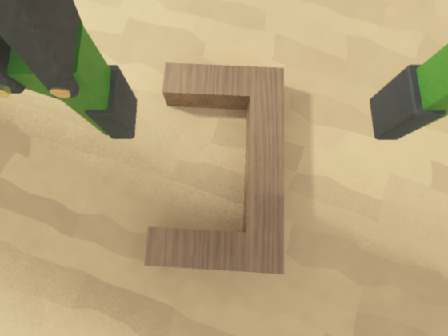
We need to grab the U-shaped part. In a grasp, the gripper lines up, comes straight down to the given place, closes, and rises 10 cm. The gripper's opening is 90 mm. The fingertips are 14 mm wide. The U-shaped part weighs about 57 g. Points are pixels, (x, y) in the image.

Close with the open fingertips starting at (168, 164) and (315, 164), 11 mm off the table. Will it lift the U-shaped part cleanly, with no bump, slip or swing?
Yes.
